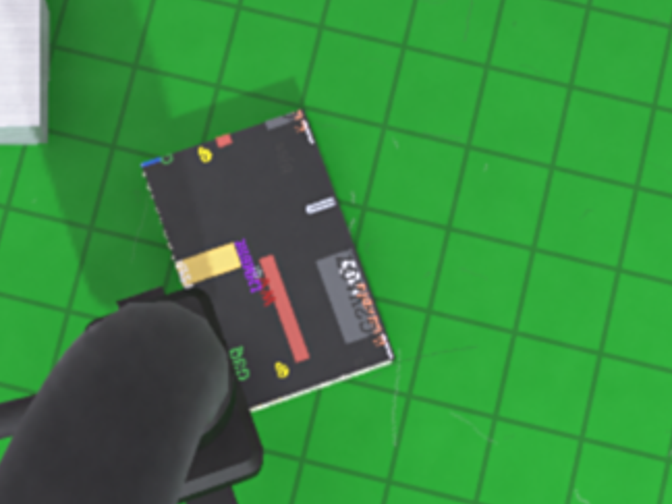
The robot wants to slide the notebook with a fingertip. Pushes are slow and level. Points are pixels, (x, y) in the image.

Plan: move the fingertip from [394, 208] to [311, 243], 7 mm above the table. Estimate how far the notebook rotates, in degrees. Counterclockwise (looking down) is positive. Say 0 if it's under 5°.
0
